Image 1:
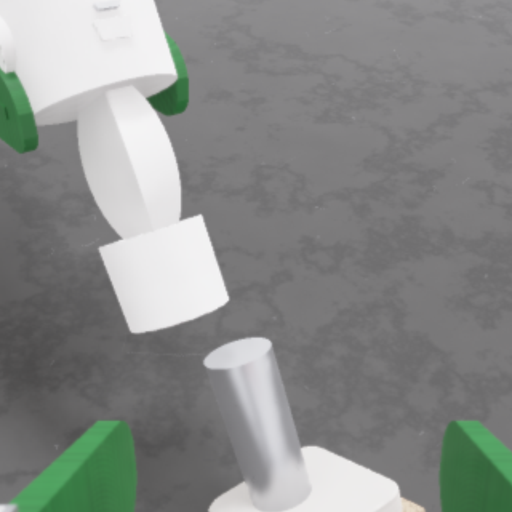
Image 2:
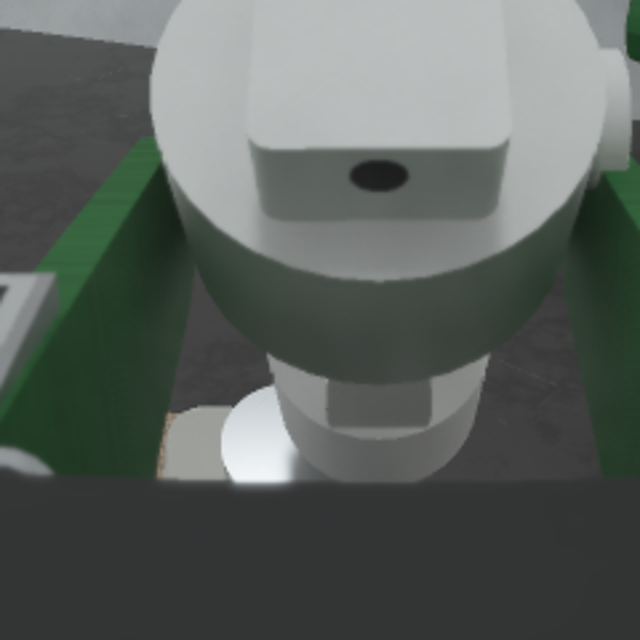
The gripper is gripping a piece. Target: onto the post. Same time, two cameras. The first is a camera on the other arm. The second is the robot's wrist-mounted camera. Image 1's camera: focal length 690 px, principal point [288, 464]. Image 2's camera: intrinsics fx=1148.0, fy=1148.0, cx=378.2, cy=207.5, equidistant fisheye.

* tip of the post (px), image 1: [237, 352]
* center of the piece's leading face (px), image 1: [180, 315]
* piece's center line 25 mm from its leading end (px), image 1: [148, 226]
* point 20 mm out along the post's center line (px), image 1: [217, 290]
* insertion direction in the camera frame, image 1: [0.25, 0.83, 0.50]
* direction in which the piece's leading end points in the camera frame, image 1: [0.28, 0.88, 0.37]
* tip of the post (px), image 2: [287, 442]
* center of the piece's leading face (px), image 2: [378, 393]
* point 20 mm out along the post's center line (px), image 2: [285, 383]
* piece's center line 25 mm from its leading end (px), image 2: [378, 327]
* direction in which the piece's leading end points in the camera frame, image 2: [0.00, 0.49, 0.87]
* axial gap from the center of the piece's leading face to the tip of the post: 18 mm
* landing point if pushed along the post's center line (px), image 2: [372, 445]
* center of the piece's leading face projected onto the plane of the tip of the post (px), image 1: [199, 371]
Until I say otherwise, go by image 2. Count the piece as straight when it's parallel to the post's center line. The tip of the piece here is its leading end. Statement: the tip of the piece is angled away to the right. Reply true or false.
true
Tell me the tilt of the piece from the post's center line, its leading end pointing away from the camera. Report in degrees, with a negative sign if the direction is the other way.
8
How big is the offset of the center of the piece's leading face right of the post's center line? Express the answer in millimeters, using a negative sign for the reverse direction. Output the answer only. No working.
14
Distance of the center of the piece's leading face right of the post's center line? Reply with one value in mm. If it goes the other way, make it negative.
14
